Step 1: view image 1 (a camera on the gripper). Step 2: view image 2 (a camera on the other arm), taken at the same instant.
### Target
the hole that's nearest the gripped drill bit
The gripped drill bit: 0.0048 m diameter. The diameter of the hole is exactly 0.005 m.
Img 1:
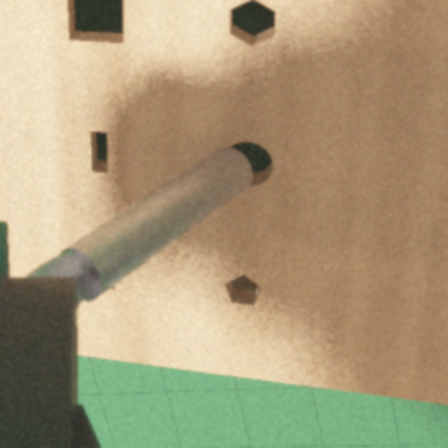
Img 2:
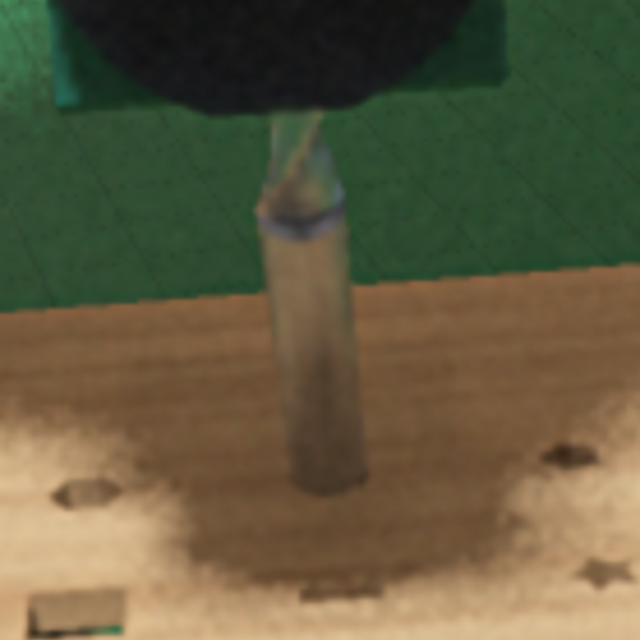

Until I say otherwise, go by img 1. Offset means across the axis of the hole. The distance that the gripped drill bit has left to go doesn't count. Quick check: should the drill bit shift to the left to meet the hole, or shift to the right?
It should shift to the right.

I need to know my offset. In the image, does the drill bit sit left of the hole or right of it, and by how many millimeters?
Left of it, 1.3 mm

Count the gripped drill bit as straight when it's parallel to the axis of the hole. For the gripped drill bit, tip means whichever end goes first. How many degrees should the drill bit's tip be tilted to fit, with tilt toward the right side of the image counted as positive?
-27°

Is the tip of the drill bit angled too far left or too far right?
Too far right
